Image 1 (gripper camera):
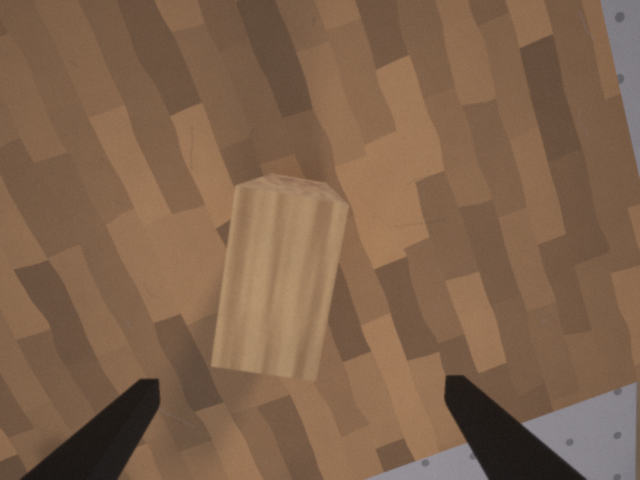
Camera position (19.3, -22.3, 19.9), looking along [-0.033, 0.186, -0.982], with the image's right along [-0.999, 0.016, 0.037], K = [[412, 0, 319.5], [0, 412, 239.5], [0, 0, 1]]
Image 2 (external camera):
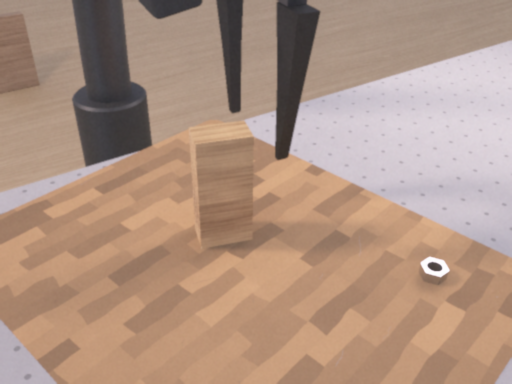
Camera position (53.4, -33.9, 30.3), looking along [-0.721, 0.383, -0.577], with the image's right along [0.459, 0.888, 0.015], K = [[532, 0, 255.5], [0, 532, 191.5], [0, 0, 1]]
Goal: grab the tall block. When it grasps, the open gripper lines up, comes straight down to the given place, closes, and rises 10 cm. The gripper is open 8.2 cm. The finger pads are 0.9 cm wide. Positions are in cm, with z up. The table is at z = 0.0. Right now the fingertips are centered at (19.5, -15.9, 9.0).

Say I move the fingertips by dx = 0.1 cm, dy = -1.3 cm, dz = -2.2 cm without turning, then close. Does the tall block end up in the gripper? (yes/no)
yes

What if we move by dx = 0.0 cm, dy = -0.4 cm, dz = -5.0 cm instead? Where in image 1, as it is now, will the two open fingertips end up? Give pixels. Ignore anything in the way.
(201, 314) and (404, 313)
